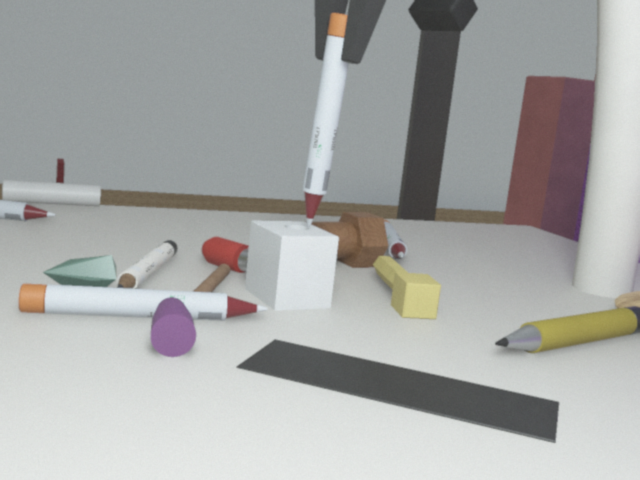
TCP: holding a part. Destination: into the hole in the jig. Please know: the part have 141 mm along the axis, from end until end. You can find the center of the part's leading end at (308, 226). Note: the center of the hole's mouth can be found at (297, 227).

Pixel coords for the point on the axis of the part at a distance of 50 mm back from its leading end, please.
(320, 155)

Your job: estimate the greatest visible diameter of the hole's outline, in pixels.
25 px

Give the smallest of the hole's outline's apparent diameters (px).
5 px

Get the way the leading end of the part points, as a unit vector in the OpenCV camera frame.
[-0.16, 0.95, 0.27]

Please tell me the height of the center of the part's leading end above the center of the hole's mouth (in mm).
0.2 mm

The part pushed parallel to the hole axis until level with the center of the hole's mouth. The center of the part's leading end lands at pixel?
(308, 227)

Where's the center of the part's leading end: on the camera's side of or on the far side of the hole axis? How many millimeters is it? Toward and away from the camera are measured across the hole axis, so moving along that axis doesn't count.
Unclear from this view: probably between 2.0 mm to the camera's side and 14.0 mm to the far side. A closer look or another angle would help.

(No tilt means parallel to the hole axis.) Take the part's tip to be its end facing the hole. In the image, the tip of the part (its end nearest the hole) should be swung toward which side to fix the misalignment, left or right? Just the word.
right

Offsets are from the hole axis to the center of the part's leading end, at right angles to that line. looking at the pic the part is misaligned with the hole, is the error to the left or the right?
to the right

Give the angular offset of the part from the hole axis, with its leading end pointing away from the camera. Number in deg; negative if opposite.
+5
